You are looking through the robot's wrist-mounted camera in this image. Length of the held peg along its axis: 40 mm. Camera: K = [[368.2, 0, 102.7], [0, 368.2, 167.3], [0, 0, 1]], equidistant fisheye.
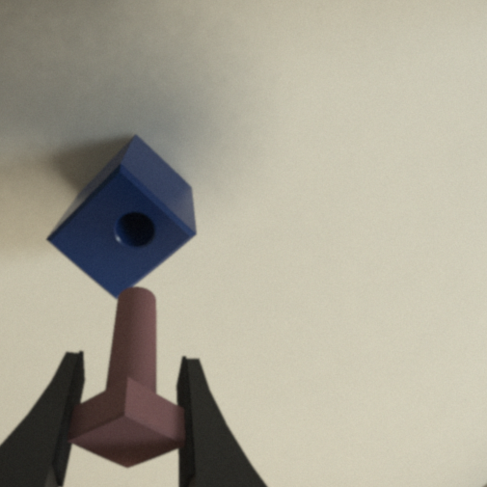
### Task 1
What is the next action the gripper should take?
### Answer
Swing the held peg's tail end 5° left, pivoting on its tip. Move the held peg 4.6 mm left and 7.6 mm toward the camera. Then guide it straight in.

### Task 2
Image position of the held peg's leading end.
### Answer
(136, 301)

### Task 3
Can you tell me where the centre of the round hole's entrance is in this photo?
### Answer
(134, 230)

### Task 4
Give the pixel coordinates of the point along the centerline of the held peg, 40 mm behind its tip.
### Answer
(126, 443)

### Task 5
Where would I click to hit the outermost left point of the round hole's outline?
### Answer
(115, 226)

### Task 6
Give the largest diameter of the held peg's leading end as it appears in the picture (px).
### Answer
39 px

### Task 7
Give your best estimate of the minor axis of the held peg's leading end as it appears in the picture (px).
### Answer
29 px

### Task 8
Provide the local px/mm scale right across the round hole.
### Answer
3.4

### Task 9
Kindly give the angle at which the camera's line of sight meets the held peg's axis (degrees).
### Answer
39°

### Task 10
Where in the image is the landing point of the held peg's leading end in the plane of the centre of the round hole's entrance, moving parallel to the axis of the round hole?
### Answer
(145, 255)

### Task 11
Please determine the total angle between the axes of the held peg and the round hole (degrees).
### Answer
5°

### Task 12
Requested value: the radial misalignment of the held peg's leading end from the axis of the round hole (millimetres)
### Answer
8.9 mm
